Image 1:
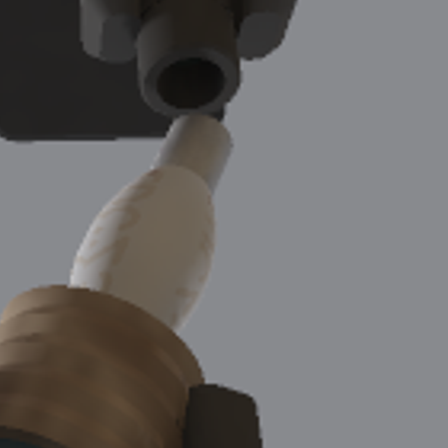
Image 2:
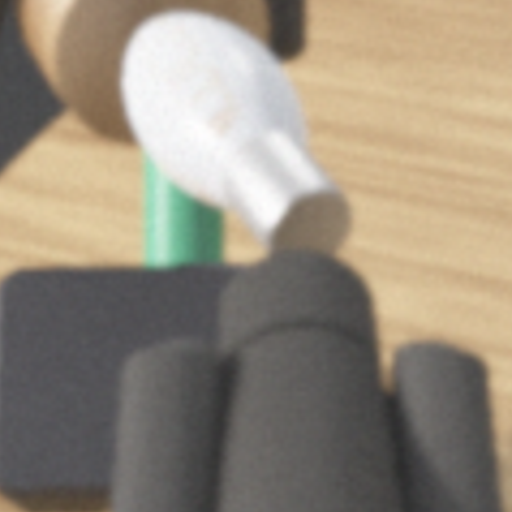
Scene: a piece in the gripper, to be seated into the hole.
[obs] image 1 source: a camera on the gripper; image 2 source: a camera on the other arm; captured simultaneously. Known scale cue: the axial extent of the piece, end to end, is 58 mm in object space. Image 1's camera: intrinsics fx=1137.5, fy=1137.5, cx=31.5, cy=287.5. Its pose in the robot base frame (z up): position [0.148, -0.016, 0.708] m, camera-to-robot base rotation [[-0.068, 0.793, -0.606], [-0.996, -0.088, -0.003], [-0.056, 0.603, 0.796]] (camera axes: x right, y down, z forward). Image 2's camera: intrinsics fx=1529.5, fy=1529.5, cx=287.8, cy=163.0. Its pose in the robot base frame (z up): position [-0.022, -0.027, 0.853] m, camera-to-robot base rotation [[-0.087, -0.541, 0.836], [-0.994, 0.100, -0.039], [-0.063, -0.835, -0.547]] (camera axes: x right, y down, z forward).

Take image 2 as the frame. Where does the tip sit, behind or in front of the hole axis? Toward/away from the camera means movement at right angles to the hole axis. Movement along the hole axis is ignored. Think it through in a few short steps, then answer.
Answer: Tip at (311, 230), hole at (297, 309)
Gap along the axis ≈ 4.9 mm
Pushed straight in, it lands at (314, 272)
Its miss has a component of 35.3 px toward the viewer
Scale that way ≈ 11.97 px/mm
Offset = 35.3 / 11.97 = 2.9 mm
So: In front

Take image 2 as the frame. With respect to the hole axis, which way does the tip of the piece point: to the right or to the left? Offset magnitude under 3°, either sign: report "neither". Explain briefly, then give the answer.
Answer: Tip at (311, 230)
30 mm back along its center line: (164, 48)
If it were straight, that would be at (297, 29)
The difference has a component of 132.5 px to the left
At about 11.79 px/mm, that's 132.5 / 11.79 = 11.2 mm
Its rear end leans asin(11.2 / 30) = 22° that way, so its tip points to the right
So: Right
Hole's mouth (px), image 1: (190, 84)
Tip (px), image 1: (201, 138)
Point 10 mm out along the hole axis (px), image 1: (198, 153)
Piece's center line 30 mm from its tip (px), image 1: (100, 358)
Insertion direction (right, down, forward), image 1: [0.01, -0.79, 0.61]
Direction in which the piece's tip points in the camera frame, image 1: [0.38, -0.72, 0.58]
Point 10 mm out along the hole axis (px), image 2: (293, 224)
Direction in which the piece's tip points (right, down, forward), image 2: [0.40, 0.48, -0.78]
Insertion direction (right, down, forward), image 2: [0.03, 0.54, -0.84]
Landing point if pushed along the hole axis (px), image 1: (197, 105)

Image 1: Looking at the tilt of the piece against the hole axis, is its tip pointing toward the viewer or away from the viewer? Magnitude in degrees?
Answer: Away, 5°
